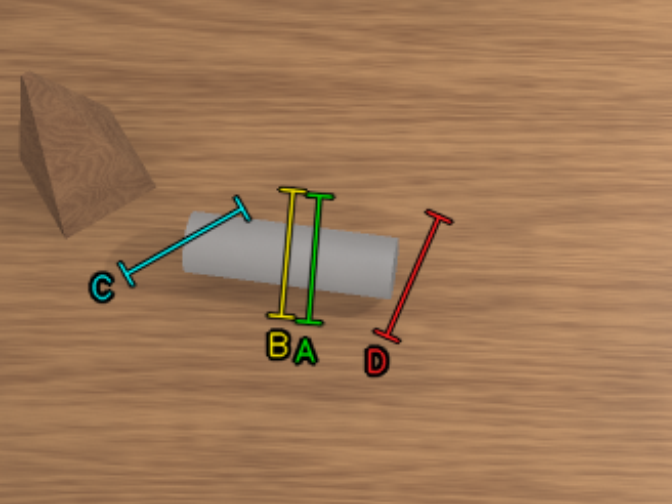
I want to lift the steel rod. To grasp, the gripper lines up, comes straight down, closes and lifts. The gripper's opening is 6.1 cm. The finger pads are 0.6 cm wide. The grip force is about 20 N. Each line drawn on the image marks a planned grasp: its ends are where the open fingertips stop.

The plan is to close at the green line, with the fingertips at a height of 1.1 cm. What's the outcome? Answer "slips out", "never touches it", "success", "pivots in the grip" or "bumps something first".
success
